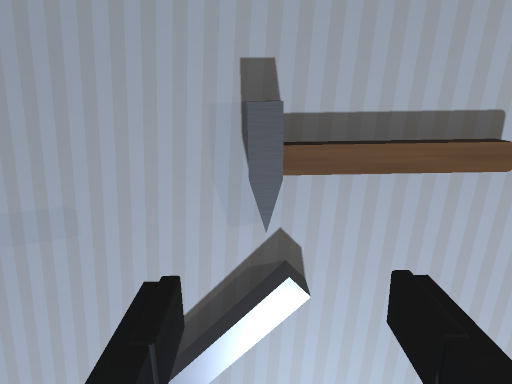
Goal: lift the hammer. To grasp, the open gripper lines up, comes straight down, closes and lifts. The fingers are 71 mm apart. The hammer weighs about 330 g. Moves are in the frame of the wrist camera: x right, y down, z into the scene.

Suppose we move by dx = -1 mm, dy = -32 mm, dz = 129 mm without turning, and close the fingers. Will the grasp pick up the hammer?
Yes

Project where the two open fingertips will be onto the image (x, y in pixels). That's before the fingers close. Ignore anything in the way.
(219, 200) and (317, 198)

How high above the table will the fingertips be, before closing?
12 mm

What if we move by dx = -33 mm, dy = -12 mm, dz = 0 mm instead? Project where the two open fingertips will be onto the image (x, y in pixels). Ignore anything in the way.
(86, 268) and (292, 263)

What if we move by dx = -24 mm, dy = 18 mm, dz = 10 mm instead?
(125, 340) and (315, 335)
